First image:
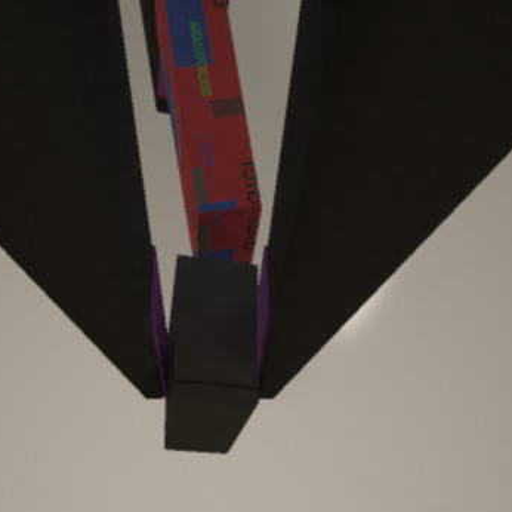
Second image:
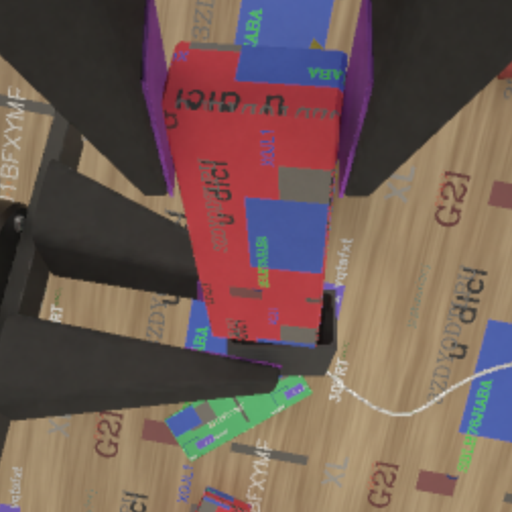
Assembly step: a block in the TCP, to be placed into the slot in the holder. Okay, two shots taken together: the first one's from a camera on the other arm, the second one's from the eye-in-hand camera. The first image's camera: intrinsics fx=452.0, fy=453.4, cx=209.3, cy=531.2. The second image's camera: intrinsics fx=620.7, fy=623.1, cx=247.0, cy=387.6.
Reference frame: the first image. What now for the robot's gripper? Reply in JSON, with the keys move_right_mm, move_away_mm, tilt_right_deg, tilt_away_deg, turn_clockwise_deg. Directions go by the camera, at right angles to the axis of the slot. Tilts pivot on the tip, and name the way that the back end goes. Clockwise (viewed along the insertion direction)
{"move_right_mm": -5.2, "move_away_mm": 3.9, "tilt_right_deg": 10, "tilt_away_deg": 5, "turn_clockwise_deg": -8}

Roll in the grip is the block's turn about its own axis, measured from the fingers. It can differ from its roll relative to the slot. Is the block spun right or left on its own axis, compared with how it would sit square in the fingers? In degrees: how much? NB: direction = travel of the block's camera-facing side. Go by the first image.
8.0 degrees left

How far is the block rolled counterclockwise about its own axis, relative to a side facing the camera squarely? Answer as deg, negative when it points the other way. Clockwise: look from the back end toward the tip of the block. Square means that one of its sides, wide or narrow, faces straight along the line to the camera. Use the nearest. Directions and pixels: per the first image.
10.2
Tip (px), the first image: (226, 257)
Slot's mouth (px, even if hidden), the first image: (207, 304)
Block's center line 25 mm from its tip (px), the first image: (212, 170)
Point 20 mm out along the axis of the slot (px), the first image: (208, 239)
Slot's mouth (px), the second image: (281, 318)
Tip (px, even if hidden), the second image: (267, 320)
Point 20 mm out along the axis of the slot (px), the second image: (284, 294)
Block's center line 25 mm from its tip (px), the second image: (264, 271)
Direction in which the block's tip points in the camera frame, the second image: [0.06, 0.39, 0.92]
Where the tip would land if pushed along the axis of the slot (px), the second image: (266, 332)
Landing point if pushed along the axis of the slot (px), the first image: (226, 295)

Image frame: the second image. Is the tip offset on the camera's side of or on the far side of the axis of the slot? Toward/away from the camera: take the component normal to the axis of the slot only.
Camera's side

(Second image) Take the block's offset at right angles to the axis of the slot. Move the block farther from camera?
Yes
